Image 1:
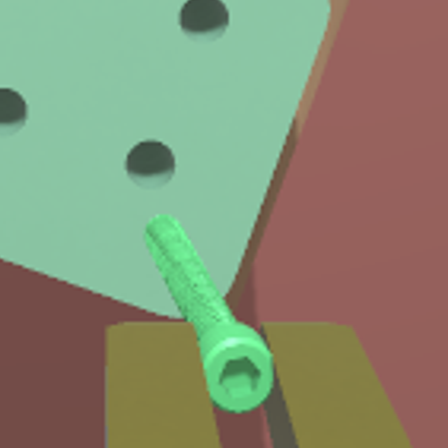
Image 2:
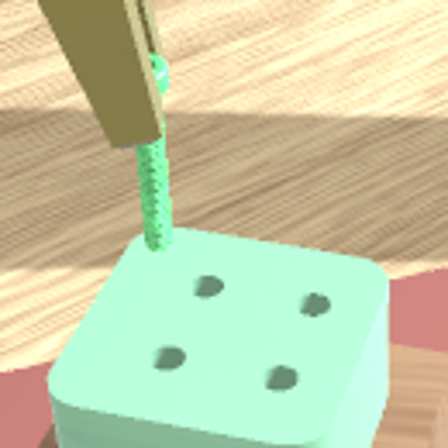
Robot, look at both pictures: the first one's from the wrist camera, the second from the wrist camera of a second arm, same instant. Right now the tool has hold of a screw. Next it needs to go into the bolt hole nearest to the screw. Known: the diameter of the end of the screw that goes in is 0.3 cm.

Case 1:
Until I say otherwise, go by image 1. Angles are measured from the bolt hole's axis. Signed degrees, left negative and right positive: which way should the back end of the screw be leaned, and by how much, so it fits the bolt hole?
-5°
